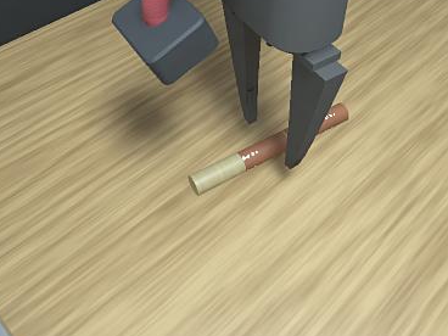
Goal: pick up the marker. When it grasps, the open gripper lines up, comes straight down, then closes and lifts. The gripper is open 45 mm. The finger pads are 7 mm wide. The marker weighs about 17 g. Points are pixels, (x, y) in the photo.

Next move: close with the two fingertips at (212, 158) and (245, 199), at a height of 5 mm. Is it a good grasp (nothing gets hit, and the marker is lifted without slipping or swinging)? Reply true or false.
true
